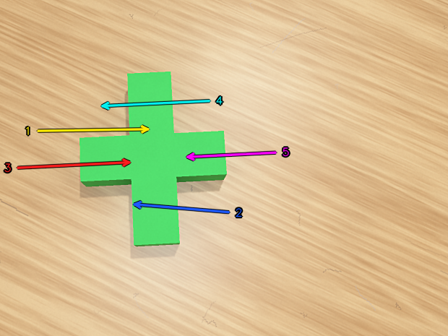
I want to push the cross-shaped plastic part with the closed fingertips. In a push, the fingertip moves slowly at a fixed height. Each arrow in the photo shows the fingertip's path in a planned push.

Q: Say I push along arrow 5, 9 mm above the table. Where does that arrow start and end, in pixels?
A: From (275, 152) to (187, 157)

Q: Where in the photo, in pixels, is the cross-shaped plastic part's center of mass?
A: (153, 159)

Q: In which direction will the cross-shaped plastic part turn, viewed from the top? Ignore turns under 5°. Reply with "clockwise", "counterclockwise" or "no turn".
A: no turn
